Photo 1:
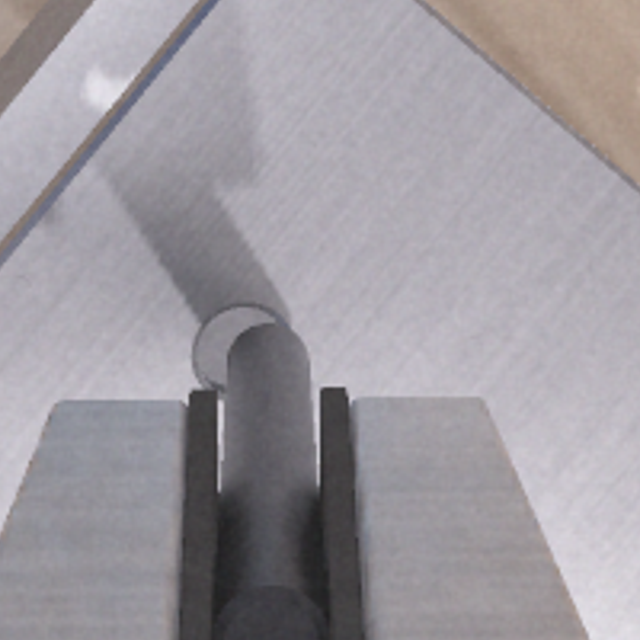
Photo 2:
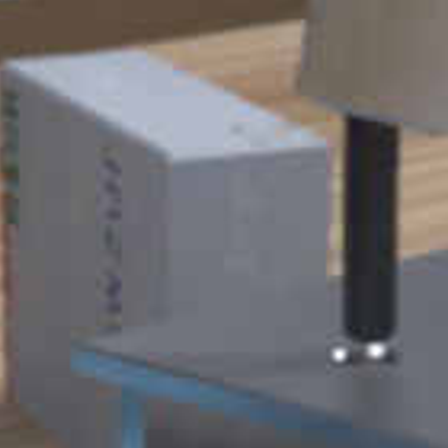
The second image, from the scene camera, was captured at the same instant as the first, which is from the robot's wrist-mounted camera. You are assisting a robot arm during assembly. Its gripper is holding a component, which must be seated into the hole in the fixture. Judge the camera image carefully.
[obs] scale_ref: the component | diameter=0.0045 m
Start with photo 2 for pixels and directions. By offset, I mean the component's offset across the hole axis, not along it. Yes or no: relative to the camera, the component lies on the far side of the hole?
Yes

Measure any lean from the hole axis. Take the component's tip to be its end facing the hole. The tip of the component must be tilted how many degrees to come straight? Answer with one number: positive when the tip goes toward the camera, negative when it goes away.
+11°
